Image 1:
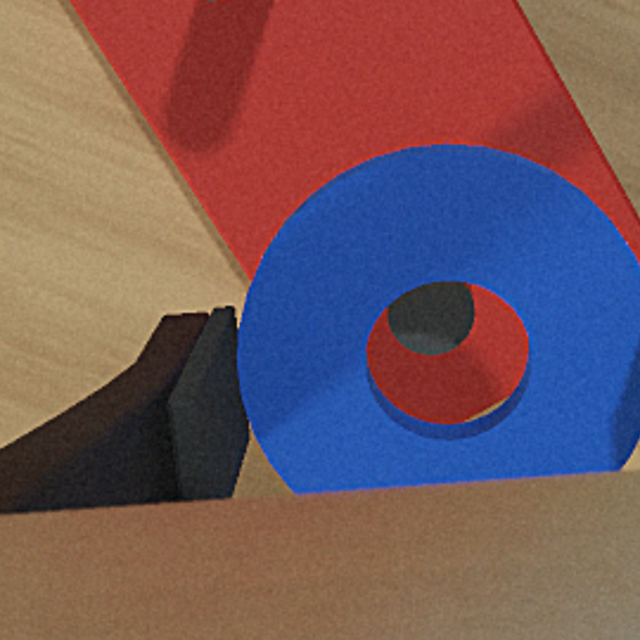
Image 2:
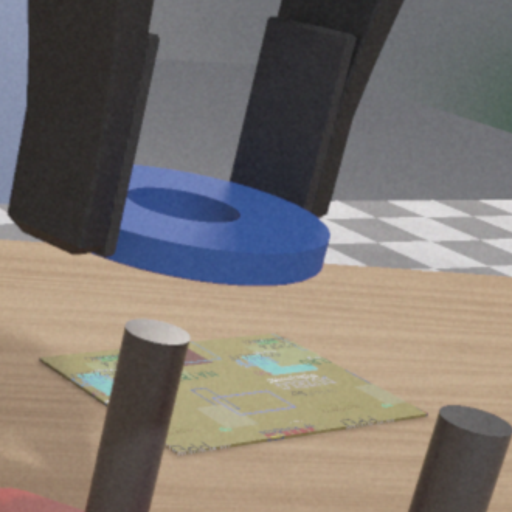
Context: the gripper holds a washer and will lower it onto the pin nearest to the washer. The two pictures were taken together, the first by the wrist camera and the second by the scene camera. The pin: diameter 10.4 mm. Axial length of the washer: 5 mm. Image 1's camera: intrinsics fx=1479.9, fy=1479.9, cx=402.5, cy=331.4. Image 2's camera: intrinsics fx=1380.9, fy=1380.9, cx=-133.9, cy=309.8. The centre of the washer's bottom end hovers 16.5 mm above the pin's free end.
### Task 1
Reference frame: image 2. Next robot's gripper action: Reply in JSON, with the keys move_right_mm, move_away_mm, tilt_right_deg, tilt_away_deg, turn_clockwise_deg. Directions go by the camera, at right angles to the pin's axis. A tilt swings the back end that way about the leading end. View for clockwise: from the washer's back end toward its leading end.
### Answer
{"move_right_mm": 0.5, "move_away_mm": 1.7, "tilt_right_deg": 0, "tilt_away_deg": 0, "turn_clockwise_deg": 0}

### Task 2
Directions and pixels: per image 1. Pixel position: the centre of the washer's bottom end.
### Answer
(447, 347)

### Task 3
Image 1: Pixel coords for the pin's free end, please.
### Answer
(431, 313)

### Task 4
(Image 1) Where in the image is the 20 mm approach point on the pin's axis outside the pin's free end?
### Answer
(433, 364)

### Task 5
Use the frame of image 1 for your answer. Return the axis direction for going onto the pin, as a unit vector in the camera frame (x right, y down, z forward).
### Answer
[0.01, -0.28, 0.96]

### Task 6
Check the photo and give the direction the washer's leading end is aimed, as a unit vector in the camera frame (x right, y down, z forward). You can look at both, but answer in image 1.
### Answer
[0.01, -0.28, 0.96]

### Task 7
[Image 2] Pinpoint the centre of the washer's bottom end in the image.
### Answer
(176, 235)

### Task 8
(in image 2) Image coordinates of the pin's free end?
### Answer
(157, 331)

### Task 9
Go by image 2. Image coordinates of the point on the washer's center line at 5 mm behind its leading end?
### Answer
(182, 204)

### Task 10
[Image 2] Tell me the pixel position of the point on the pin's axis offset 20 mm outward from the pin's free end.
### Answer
(184, 212)

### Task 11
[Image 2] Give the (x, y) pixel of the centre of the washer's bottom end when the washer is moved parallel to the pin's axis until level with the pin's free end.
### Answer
(153, 334)

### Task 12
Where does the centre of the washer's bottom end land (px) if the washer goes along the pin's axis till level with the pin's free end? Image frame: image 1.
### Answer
(444, 307)

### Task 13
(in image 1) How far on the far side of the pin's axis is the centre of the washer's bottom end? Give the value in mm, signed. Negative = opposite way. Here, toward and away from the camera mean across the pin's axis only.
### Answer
-0.6

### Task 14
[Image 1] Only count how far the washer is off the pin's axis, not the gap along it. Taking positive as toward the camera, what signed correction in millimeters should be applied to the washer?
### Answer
-0.6 mm
